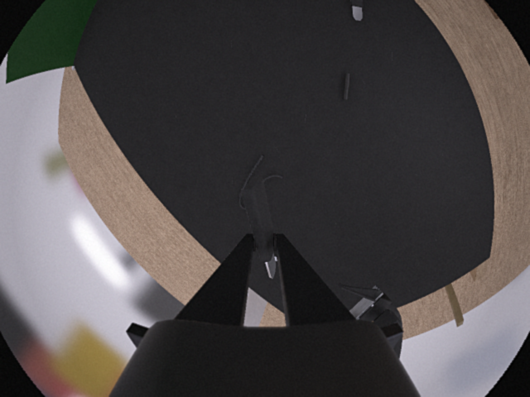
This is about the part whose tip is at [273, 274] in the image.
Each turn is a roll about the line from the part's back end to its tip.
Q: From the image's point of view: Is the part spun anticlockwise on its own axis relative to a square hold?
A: no
